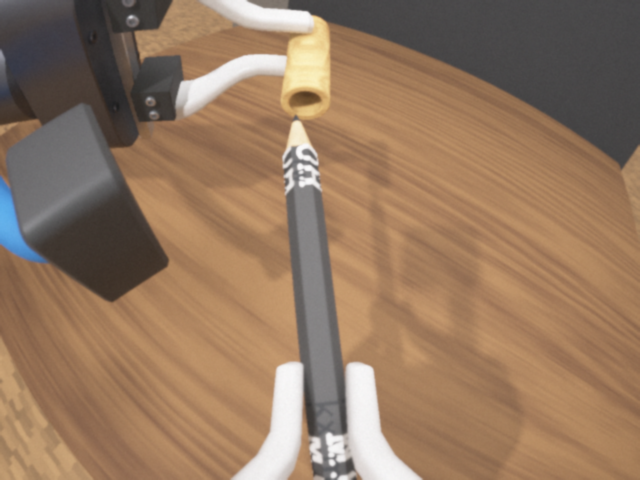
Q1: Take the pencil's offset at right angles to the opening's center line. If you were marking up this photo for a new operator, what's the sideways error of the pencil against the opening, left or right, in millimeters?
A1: Left, 3 mm
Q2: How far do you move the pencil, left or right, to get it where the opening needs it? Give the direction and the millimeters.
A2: 3 mm right
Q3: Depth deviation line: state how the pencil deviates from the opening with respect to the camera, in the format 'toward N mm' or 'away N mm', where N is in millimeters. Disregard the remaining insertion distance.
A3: away 3 mm
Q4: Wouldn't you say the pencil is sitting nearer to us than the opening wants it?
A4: No
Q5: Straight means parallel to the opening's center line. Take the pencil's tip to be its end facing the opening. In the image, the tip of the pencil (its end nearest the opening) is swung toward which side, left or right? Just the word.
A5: left
